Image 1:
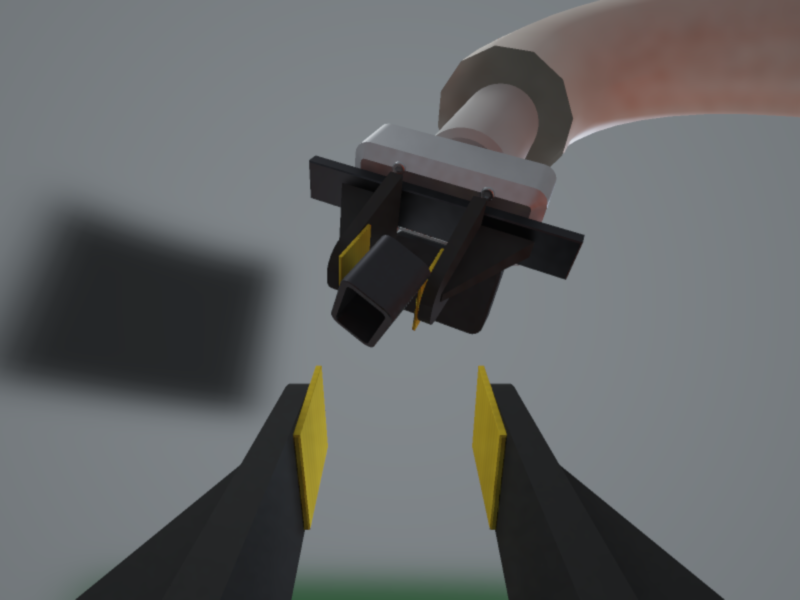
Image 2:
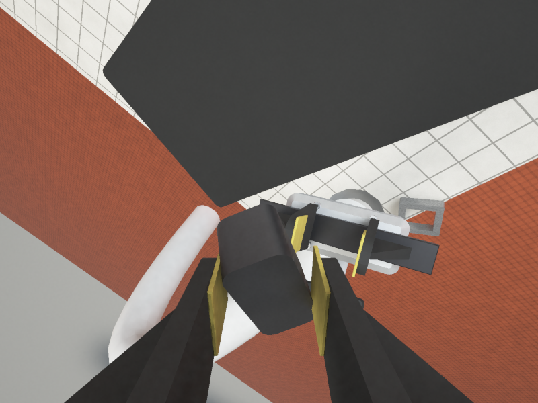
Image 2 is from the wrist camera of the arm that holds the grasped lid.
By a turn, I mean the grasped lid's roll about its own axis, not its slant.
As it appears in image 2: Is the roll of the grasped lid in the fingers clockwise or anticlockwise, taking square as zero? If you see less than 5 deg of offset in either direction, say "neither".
anticlockwise

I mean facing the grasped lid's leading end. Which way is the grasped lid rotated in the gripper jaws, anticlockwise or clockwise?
clockwise
